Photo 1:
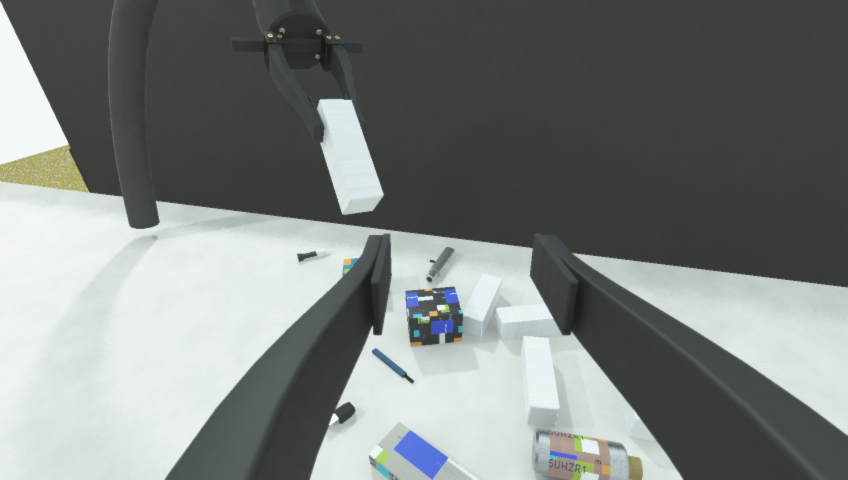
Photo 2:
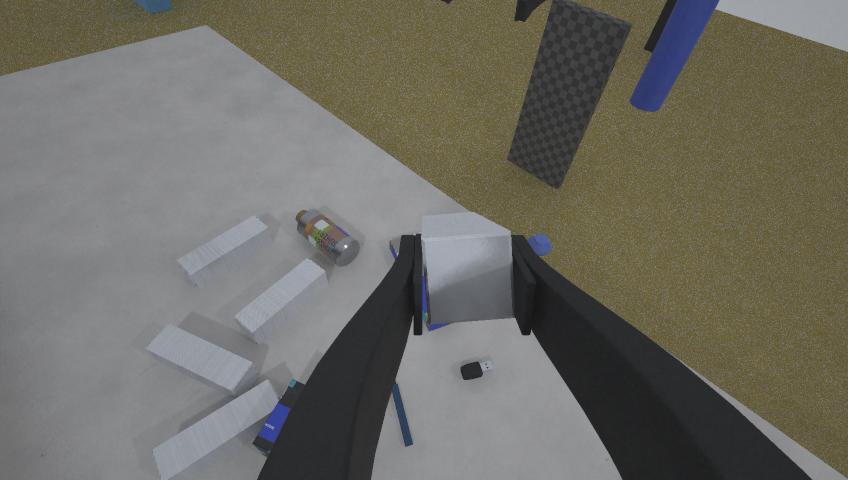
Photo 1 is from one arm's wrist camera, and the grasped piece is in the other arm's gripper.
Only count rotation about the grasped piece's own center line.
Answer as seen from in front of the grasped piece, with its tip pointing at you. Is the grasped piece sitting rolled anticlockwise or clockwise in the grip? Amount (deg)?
5° clockwise
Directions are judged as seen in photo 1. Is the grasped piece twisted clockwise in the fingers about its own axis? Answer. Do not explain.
Yes
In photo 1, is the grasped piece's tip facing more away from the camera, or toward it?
Toward
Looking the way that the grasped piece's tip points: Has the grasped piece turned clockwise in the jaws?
No
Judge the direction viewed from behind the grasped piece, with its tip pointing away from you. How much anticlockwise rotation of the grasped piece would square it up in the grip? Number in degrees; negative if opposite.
-5
